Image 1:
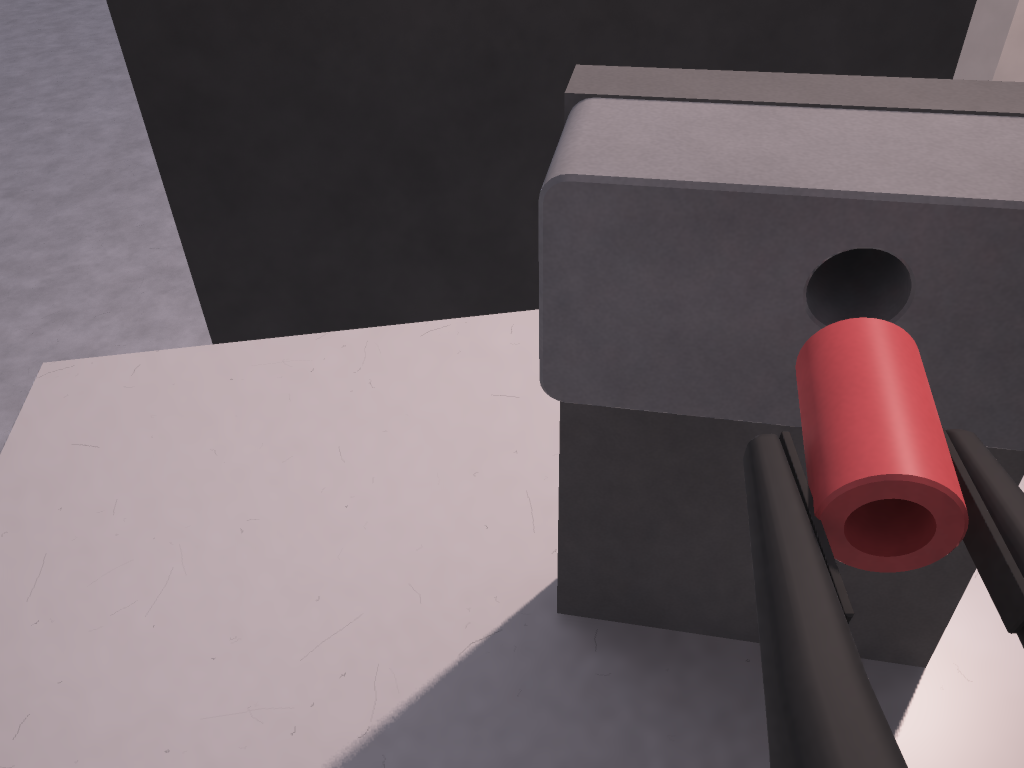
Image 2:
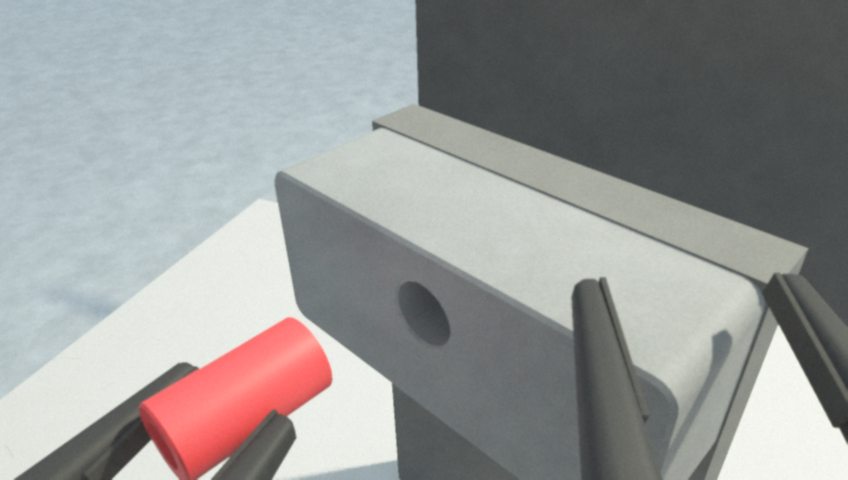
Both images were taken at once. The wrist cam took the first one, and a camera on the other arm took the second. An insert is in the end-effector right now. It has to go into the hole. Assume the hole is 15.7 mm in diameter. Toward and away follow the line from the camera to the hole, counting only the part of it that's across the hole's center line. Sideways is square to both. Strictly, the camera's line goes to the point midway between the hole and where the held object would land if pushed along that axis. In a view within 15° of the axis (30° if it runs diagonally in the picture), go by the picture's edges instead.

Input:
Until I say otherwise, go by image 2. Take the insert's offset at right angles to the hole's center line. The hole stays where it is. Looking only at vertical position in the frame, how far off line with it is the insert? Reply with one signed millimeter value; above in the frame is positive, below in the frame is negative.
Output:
+6.4 mm
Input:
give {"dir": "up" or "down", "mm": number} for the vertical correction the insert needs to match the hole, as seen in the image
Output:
{"dir": "down", "mm": 6.4}
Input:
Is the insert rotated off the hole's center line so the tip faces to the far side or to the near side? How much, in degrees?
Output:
0.0°
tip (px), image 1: (856, 365)
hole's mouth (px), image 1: (858, 293)
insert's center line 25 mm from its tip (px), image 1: (884, 502)
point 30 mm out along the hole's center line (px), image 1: (886, 415)
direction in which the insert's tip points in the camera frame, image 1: [0.19, -0.62, 0.76]
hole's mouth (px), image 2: (421, 315)
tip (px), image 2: (306, 352)
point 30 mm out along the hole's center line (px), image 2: (306, 394)
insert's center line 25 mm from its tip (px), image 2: (183, 431)
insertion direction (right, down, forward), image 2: [0.70, -0.42, 0.58]
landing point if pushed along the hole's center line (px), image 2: (406, 288)
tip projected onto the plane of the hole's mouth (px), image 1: (836, 265)
